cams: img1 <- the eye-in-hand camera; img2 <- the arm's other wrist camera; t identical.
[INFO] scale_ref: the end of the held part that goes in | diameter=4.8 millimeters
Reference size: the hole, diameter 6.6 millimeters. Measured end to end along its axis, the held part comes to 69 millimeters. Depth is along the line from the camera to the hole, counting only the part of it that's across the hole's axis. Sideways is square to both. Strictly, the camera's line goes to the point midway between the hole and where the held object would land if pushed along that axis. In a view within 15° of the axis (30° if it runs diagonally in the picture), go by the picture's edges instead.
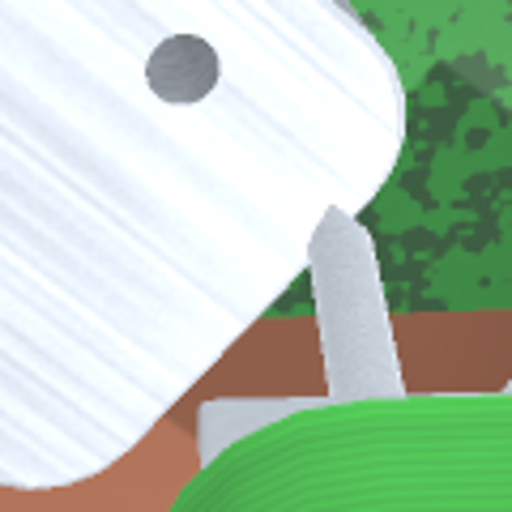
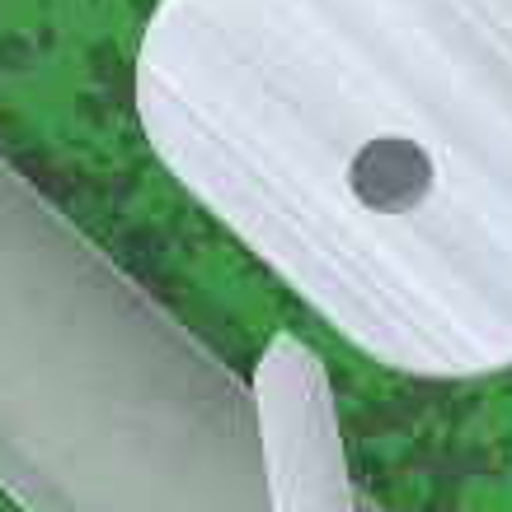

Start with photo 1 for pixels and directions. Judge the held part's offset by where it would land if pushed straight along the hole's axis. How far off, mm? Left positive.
-5 mm
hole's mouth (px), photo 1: [182, 69]
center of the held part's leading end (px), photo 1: [332, 208]
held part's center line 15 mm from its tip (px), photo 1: [348, 295]
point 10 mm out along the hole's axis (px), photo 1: [203, 111]
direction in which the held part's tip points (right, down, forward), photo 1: [0.00, -0.47, 0.88]
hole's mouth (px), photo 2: [391, 175]
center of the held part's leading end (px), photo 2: [282, 334]
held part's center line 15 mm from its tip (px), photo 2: [299, 430]
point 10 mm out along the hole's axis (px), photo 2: [385, 221]
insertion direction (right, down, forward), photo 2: [0.16, -0.47, 0.87]
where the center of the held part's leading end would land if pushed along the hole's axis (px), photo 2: [315, 173]
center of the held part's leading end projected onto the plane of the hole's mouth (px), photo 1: [249, 64]
